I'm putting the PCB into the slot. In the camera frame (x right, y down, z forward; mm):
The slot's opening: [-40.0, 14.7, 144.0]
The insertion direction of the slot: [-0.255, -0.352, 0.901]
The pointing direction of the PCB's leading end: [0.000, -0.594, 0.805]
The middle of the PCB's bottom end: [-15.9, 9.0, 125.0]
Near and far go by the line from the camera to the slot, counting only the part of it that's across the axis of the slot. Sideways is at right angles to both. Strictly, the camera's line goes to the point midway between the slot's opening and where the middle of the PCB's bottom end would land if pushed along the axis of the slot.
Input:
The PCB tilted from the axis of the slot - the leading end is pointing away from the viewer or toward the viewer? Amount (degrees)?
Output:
Toward, 15 degrees

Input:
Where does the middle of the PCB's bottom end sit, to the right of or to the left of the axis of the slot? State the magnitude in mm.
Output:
Right, 20.1 mm

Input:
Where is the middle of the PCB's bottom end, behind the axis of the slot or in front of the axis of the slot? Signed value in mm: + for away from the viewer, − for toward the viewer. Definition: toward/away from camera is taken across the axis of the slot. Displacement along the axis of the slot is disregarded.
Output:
-11.0

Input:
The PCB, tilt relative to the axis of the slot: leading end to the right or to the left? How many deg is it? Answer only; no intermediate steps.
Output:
Right, 15 degrees
